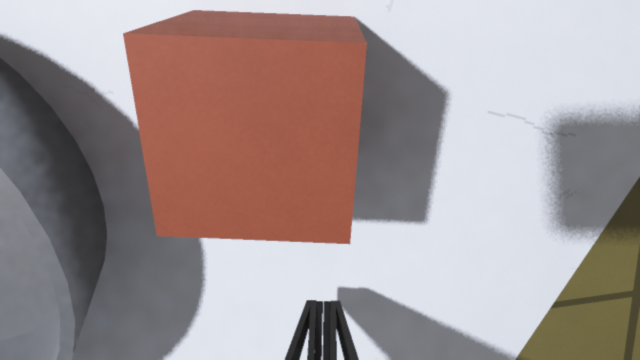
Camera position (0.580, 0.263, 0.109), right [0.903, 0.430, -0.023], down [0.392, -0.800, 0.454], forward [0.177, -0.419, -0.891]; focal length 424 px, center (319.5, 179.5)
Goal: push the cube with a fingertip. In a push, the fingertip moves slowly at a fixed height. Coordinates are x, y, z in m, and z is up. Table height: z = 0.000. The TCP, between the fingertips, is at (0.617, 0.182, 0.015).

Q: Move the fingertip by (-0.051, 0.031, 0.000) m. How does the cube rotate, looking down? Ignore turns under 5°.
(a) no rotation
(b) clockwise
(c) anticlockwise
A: b
